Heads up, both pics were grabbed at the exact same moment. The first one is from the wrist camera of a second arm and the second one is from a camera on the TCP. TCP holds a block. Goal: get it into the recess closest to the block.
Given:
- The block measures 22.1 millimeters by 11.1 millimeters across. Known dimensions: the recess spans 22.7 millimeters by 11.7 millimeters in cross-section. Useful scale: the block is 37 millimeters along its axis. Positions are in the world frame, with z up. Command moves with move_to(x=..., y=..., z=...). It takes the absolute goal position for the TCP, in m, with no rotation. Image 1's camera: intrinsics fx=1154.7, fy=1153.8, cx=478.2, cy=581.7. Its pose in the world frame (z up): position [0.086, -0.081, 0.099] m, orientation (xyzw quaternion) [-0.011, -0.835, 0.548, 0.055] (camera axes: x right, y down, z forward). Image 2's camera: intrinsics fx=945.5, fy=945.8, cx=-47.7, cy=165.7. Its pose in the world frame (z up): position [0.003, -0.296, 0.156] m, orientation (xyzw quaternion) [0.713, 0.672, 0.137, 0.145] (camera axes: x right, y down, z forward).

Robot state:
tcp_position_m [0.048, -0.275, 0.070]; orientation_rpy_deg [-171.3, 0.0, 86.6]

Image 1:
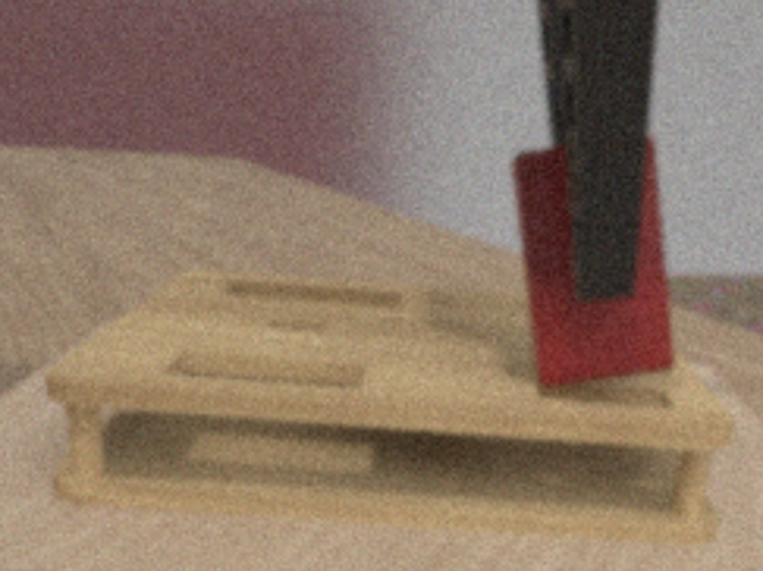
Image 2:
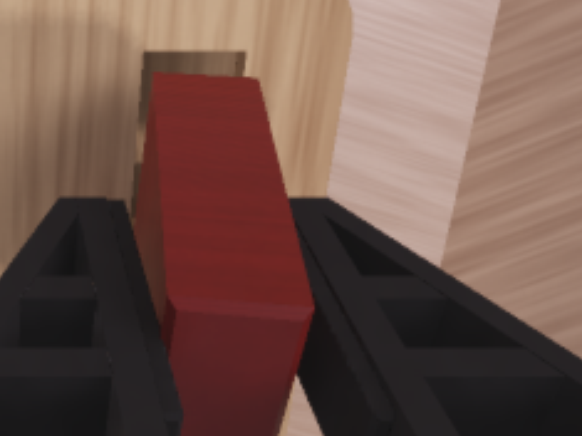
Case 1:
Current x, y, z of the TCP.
[0.048, -0.275, 0.070]
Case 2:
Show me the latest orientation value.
[-171.3, 0.0, 86.6]
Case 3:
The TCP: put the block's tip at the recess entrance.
move_to(x=0.048, y=-0.275, z=0.067)
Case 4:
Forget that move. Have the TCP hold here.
move_to(x=0.048, y=-0.275, z=0.070)
